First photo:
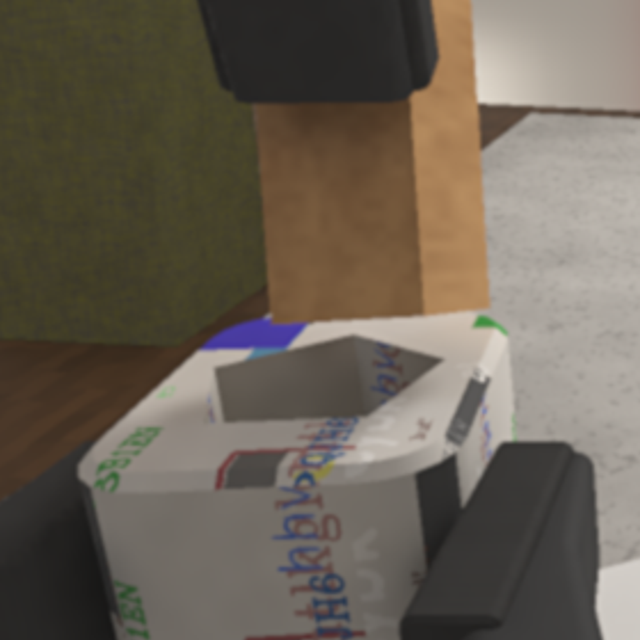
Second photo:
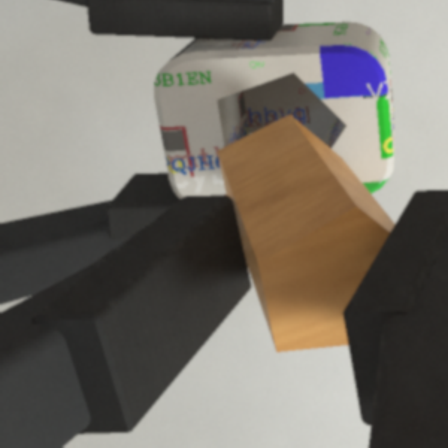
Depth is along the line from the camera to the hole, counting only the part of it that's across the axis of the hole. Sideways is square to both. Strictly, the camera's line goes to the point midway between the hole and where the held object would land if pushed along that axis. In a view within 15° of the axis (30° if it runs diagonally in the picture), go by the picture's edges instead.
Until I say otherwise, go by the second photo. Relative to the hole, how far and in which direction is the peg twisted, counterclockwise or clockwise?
It's twisted 2° counterclockwise.
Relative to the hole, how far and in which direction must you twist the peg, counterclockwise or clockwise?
Twist it 2° clockwise.
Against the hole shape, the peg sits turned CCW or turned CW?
CCW
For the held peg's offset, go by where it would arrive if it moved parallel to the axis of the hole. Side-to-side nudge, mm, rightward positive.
-2.9 mm
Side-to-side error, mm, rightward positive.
2.9 mm
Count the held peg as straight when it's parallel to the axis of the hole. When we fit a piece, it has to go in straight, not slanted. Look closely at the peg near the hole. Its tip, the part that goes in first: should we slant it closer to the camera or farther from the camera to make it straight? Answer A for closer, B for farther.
A
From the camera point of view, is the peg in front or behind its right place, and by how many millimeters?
Behind, 5.8 mm
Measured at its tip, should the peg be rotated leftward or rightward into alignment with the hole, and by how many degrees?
Rightward, 15°
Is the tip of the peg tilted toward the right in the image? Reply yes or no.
no
